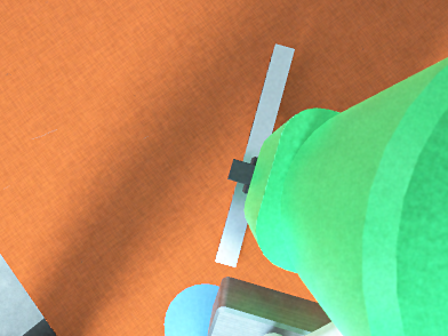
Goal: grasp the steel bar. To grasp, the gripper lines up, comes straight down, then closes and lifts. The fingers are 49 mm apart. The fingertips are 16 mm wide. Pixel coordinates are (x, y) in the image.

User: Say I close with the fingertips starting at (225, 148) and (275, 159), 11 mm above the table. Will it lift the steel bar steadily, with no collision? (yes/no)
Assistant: yes
